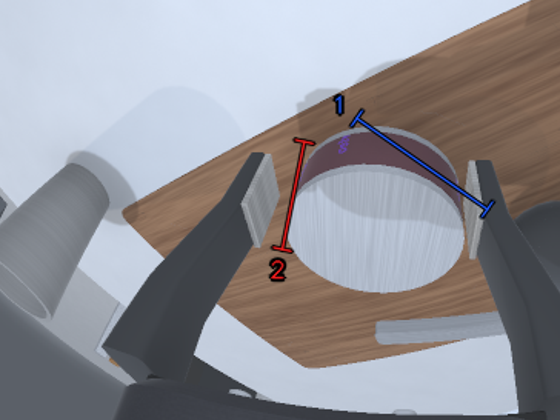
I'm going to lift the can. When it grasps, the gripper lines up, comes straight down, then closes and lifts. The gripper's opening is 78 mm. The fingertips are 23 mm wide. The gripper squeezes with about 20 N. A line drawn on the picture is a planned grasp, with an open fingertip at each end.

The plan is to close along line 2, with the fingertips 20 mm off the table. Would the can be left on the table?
Yes.
